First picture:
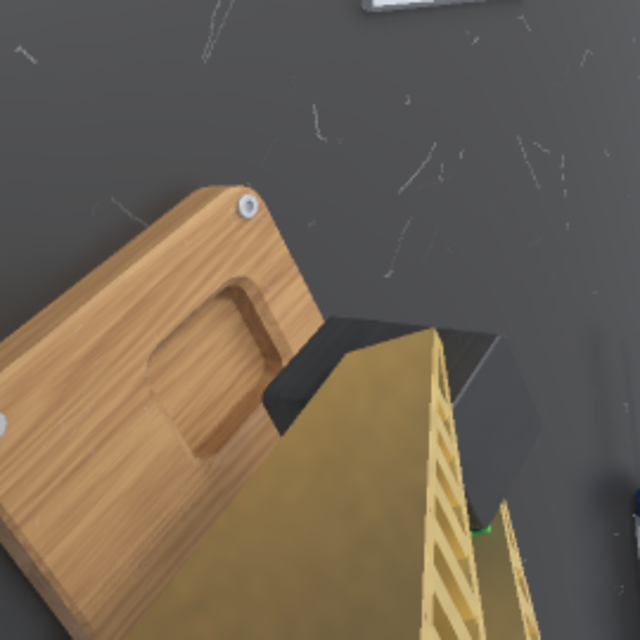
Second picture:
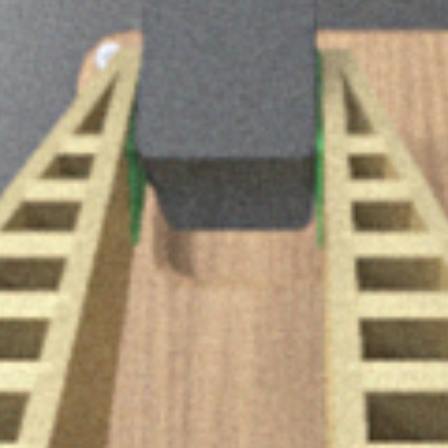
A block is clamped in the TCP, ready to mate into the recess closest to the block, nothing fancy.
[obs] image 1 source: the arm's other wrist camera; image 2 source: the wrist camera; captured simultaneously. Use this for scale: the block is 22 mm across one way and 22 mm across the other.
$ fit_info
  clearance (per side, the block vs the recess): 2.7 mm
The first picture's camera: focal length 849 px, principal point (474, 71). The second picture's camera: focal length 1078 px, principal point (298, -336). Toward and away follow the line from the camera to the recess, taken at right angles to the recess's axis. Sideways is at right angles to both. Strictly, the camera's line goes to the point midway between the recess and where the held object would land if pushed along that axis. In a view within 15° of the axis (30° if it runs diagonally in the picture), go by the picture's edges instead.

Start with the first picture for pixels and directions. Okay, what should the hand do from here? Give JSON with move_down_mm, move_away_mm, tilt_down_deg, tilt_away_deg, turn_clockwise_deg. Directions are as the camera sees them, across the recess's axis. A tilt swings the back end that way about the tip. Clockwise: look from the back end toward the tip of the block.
{"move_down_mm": -1.3, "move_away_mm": 0.5, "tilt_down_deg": 0, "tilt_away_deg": 0, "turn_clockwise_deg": 0}
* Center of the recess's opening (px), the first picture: (226, 370)
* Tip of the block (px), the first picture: (320, 396)
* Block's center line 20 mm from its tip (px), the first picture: (401, 411)
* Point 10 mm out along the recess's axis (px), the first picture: (258, 376)
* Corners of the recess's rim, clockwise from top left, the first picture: (145, 368), (243, 276), (295, 372), (208, 471)
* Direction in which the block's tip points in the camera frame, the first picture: [-0.81, 0.09, 0.58]
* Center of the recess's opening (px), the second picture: (246, 186)
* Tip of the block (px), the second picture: (241, 151)
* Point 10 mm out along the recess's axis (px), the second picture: (243, 172)
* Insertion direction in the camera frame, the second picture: [0.00, 0.62, 0.79]
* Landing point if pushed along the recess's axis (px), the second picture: (248, 195)
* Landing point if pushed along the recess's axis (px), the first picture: (222, 377)
